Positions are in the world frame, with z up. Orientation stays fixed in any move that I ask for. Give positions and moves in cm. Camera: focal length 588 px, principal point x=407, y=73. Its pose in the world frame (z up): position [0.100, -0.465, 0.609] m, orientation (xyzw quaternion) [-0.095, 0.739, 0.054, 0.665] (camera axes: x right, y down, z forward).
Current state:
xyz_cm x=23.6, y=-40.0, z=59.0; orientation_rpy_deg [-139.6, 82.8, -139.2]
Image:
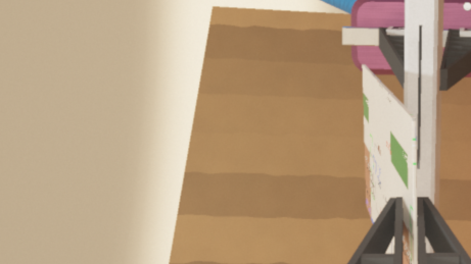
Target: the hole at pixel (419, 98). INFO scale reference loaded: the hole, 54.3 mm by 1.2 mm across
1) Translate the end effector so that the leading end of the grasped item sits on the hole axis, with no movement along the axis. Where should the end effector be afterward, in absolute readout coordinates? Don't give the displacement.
x=23.2, y=-41.6, z=57.1

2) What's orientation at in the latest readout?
[-139.6, 82.8, -139.2]
